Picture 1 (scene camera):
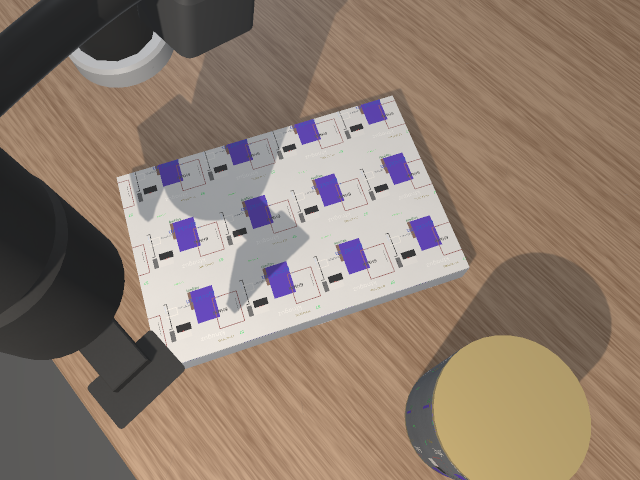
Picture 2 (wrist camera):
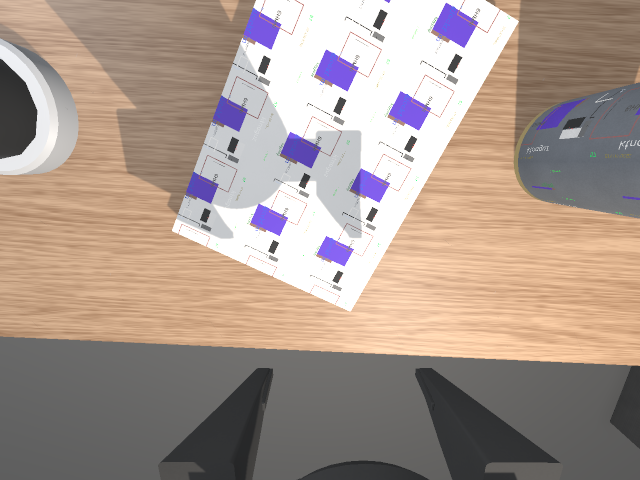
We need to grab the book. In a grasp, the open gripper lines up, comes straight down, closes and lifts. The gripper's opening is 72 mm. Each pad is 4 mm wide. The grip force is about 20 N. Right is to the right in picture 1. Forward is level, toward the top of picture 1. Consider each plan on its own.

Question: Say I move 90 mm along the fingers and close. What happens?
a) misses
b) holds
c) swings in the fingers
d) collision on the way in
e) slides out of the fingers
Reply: e

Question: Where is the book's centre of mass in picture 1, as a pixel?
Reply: (287, 226)

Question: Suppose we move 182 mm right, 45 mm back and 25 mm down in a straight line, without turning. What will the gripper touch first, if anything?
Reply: The can

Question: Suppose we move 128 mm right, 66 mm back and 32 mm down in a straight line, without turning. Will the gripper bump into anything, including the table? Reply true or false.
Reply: false

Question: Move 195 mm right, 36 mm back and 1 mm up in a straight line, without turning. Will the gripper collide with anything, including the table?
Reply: Yes.

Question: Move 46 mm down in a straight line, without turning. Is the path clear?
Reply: Yes

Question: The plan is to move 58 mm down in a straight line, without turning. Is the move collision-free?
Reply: Yes
